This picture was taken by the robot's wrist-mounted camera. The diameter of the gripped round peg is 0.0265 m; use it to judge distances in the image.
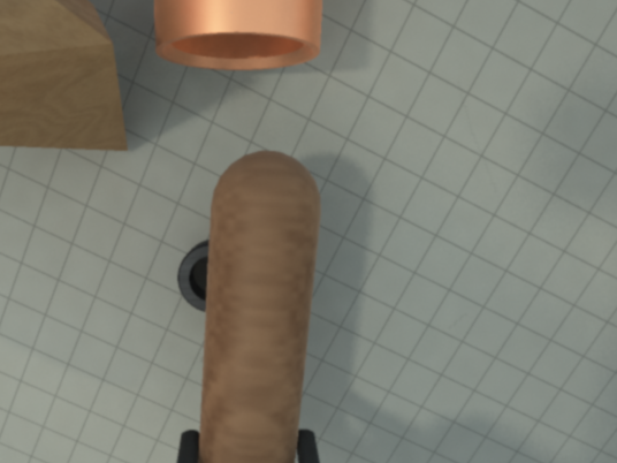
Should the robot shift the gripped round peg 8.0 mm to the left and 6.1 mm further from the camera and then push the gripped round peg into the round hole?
No. Tilt the gripped round peg's back end 3.1° to the right, pivoting on its tip. Then make that move, and guide it straight in.
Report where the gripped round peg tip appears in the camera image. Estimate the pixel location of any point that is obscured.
[270, 151]
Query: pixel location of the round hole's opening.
[237, 53]
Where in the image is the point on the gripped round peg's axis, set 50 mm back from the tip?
[254, 357]
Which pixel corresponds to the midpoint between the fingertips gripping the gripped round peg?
[247, 435]
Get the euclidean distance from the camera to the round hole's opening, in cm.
15.0 cm
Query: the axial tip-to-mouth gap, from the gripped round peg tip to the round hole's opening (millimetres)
21.7 mm
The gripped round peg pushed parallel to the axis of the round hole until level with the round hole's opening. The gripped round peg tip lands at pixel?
[272, 47]
